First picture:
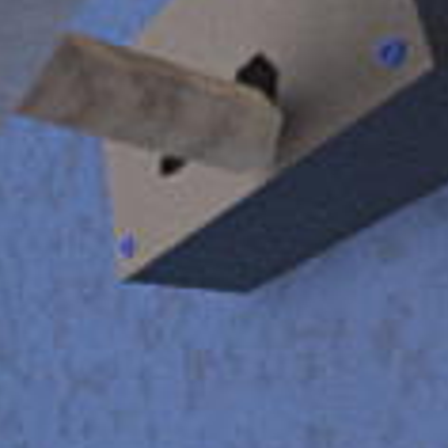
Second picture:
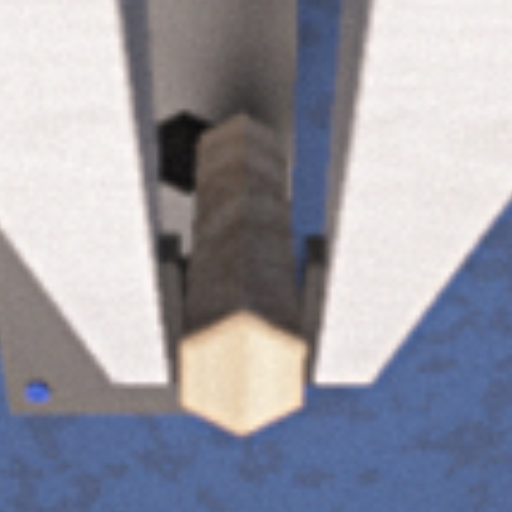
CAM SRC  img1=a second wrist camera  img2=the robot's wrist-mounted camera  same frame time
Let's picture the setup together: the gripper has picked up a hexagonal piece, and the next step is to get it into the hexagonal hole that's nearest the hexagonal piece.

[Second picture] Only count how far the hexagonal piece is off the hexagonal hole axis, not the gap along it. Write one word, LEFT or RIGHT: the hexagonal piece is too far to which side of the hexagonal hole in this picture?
RIGHT
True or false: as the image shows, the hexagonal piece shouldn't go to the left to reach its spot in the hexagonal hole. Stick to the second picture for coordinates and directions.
False
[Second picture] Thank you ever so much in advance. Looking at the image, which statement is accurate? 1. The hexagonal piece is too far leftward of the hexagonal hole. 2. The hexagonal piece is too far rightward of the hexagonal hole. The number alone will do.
2
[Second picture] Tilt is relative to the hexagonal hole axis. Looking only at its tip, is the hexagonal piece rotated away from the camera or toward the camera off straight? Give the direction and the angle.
Away from the camera, 10°
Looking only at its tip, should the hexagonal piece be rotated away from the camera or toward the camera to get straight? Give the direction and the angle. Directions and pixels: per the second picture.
Toward the camera, 10°
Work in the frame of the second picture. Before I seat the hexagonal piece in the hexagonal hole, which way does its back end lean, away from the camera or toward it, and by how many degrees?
Toward the camera, by 10 degrees.
